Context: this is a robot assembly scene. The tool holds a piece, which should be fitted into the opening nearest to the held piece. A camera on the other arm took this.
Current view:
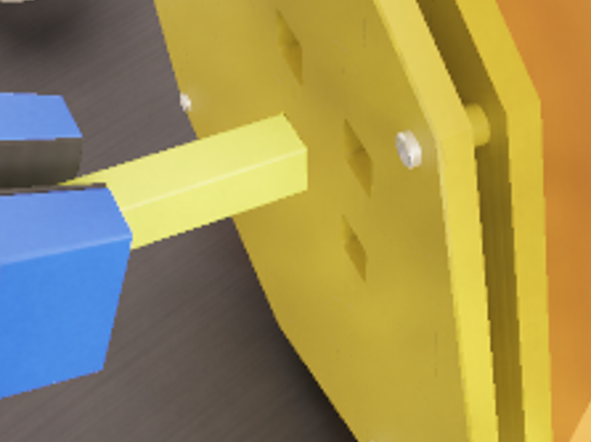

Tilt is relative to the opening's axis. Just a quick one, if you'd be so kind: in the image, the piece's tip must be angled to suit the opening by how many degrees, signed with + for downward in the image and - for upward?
-2°

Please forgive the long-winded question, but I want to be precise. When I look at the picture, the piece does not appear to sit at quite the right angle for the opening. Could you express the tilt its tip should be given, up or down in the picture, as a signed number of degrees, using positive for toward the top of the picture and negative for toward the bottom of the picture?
+2°

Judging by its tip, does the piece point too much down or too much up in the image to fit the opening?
down

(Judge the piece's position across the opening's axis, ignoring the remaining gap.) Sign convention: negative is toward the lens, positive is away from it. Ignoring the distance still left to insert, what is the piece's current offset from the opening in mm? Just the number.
-2.3

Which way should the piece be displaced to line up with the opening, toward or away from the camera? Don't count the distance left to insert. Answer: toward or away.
away

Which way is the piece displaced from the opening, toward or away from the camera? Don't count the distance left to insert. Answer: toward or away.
toward

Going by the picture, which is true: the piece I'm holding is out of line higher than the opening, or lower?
higher

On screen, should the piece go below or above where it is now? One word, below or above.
below
